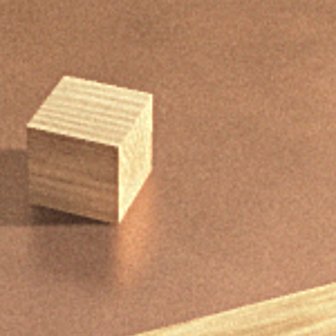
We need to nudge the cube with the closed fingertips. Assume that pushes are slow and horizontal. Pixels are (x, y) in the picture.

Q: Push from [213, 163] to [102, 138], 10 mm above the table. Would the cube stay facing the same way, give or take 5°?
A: No
